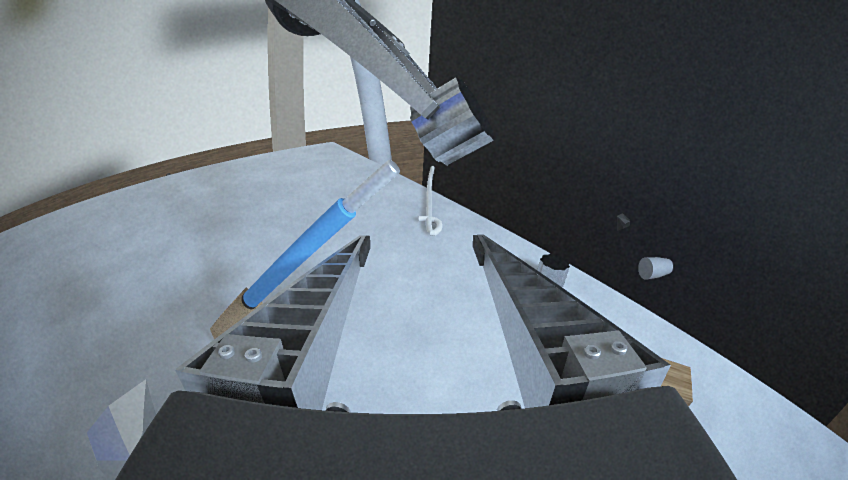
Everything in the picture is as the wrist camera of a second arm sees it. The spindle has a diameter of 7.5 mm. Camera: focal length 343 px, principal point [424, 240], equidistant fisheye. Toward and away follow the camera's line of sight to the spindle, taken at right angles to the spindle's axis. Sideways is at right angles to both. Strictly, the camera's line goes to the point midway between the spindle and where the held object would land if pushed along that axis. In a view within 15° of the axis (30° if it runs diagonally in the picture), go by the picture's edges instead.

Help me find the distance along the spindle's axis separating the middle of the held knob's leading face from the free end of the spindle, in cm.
1.95 cm

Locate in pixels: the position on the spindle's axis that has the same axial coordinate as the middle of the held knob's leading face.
[429, 137]

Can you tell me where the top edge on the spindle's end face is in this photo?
[389, 160]

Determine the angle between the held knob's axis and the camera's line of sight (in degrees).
73°

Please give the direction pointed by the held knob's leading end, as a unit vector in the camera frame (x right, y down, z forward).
[-0.81, 0.38, 0.45]

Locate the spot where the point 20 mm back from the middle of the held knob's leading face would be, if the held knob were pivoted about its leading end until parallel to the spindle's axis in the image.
[467, 105]

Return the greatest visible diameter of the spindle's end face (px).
15 px

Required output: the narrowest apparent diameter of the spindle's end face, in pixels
5 px

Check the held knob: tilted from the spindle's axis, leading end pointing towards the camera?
No

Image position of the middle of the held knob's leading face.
[430, 134]

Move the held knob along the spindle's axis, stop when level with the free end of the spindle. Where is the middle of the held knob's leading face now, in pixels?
[396, 163]

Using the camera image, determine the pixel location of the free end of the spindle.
[394, 166]

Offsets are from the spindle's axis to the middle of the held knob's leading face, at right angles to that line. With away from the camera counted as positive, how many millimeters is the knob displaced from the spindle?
4.2 mm

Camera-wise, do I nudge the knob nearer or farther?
nearer

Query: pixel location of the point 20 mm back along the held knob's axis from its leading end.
[470, 111]

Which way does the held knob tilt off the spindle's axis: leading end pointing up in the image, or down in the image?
Up

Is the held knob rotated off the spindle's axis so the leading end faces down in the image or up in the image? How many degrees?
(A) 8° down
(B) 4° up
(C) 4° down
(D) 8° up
D
